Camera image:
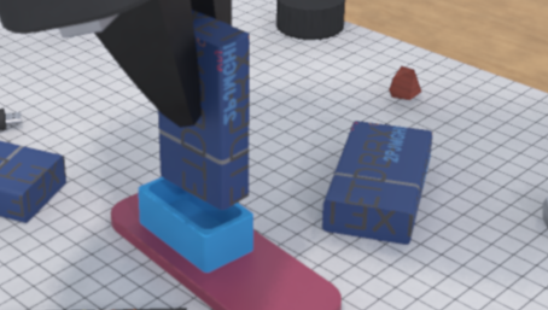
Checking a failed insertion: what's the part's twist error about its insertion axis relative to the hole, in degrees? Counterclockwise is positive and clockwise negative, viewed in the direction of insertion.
6°
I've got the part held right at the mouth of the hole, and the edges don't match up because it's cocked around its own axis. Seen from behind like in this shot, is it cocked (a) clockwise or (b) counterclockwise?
b
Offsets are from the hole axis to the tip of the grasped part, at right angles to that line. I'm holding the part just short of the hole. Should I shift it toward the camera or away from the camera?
I should shift it away from the camera.
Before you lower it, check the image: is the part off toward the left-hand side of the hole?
No
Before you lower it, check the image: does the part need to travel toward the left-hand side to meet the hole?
Yes
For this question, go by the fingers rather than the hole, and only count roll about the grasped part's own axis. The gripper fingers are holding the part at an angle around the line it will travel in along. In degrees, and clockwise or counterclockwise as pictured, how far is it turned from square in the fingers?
26 degrees, clockwise
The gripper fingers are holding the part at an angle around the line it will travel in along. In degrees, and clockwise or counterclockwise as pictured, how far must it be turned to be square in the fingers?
26 degrees, counterclockwise
